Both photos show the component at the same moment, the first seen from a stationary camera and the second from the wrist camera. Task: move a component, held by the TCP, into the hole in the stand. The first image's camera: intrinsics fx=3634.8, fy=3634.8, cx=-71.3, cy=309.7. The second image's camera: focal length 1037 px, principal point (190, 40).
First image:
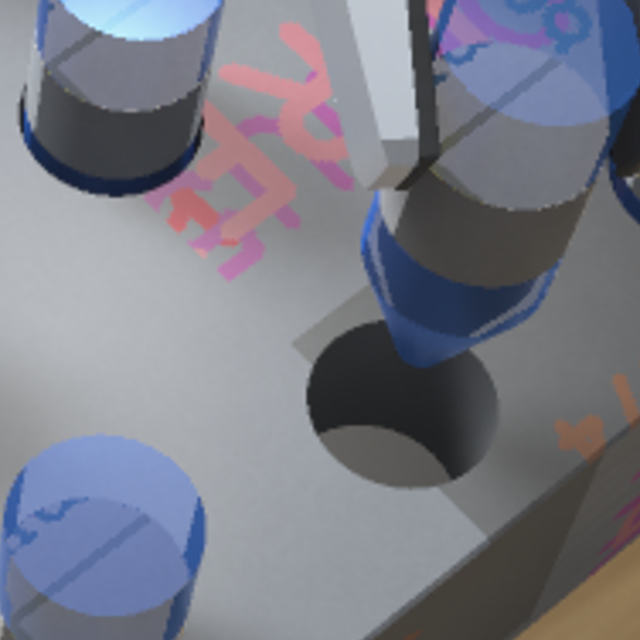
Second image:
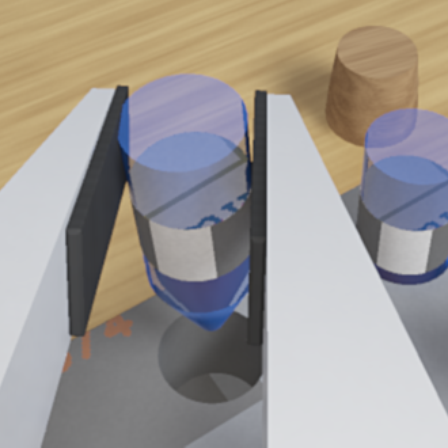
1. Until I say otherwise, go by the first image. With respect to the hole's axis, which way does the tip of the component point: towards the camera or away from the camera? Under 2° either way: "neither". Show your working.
If it were straight, the component would be seen about 32° from end-on
It's seen about 35° from end-on
Its rear end leans 35 - 32 = 3° away from the camera, so its tip points towards the camera
=> Towards

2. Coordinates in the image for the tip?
(419, 347)

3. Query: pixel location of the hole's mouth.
(402, 403)

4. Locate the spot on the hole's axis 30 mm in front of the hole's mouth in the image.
(465, 218)

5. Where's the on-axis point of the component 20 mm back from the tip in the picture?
(473, 213)

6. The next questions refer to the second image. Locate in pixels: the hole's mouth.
(212, 353)

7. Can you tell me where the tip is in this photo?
(211, 319)

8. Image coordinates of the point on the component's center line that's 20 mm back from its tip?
(198, 236)

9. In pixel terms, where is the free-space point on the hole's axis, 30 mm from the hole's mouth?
(206, 227)

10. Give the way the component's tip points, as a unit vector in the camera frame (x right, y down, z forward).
[0.09, 0.73, 0.68]

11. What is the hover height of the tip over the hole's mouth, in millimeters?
9.2

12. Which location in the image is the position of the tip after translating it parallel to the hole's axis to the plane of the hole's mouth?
(212, 354)

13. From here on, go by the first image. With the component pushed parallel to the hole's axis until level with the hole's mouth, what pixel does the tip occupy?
(401, 401)
